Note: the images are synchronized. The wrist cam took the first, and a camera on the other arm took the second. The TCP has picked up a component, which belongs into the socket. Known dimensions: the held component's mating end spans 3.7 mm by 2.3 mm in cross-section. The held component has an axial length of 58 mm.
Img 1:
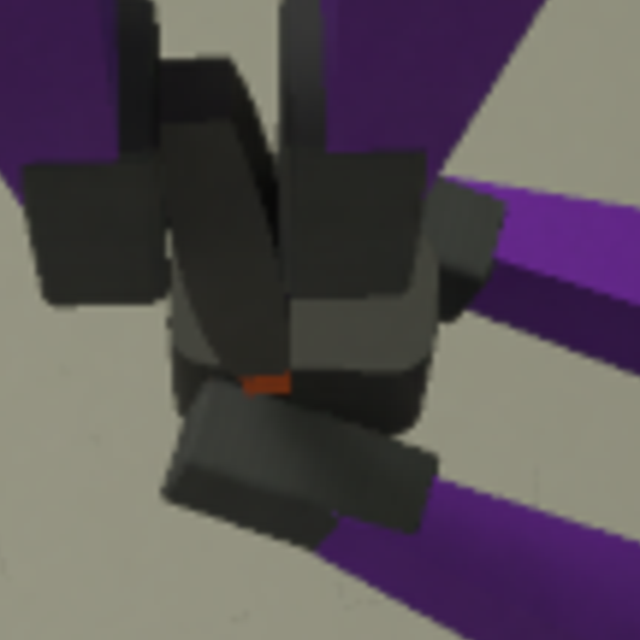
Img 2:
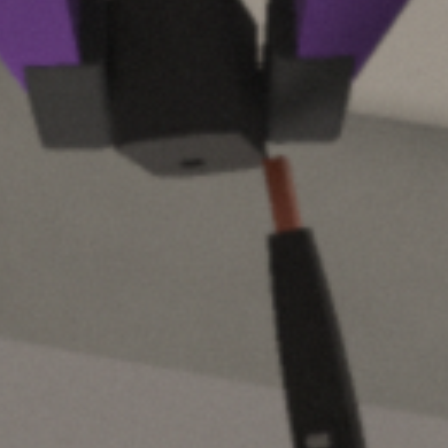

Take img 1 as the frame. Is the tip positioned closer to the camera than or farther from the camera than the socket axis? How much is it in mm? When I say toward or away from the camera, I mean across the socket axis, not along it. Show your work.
Img 1: tip at (268, 381), socket at (266, 281)
Img 2: tip at (275, 158), socket at (192, 163)
Let g be the gap along the axis, d the offset away from img 1's camera, and s the offset to the right in img 1
s ≈ 0.3 mm
In img 1 it looks -8.2 mm out along the axis: 0.42 g + 0.91 d = -8.2
In img 2 it looks 0.2 mm out along the axis: 0.98 g + 0.04 d - 0.18 s = 0.2
Solving: g = 0.6 mm, d = -9.3 mm
Answer: Closer, 9.3 mm
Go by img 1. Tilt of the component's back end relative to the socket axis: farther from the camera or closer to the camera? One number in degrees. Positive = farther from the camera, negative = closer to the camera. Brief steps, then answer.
If it were straight, the component would be seen about 22° from end-on
It's seen about 17° from end-on
Its back end leans 22 - 17 = 5° closer to the camera, so its tip points farther from the camera
Answer: -5
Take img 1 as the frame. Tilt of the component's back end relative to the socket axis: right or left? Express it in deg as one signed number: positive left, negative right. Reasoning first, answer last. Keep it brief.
Tip at (268, 381)
50 mm back along its center line: (208, 145)
If it were straight, that would be at (274, 73)
The difference has a component of 64.5 px left
At about 16.54 px/mm, that's 64.5 / 16.54 = 3.9 mm
Its back end leans asin(3.9 / 50) = 4° that way, so its tip points right
Answer: +4
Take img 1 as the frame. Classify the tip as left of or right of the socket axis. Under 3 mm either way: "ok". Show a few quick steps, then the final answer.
Tip at (268, 381), socket at (266, 281)
Gap along the axis ≈ 0.7 mm
Pushed straight in, it lands at (268, 384)
Its miss has a component of 3.5 px right
Scale that way ≈ 12.16 px/mm
Offset = 3.5 / 12.16 = 0.3 mm
Answer: ok
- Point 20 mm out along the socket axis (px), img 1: (268, 169)
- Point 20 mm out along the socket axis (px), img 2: (205, 343)
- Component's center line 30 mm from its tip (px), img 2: (327, 431)
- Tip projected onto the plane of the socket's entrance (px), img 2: (274, 152)
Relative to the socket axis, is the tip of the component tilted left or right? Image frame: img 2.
Left
